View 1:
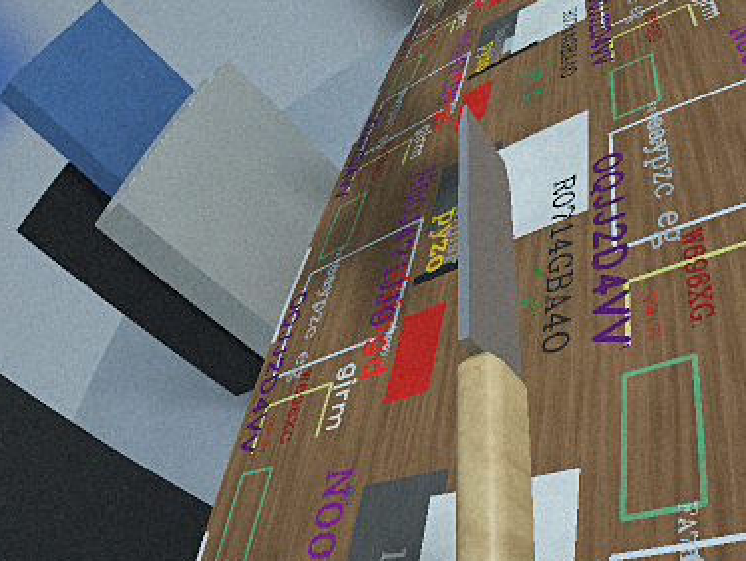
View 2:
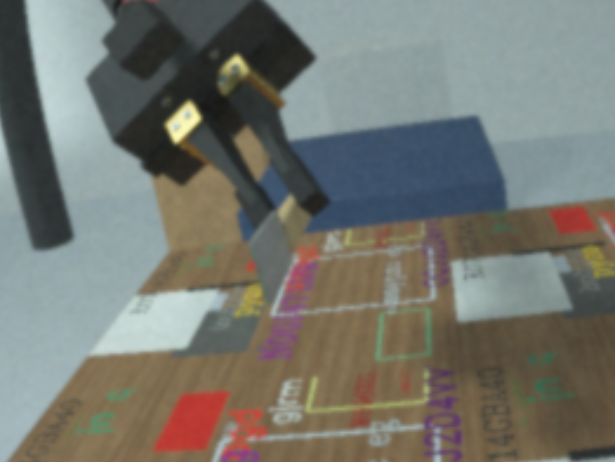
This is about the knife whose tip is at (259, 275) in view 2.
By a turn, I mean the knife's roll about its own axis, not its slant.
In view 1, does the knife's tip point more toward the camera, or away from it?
away

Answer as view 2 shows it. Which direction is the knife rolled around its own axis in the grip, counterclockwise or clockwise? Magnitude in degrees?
26° clockwise

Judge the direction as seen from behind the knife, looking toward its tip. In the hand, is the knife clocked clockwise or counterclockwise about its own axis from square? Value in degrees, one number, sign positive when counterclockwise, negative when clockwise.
26

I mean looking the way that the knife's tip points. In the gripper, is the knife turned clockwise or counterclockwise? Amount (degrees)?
26° counterclockwise

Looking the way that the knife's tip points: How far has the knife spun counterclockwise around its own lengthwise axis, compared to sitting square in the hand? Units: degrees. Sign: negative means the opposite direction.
26

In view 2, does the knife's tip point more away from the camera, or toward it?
toward
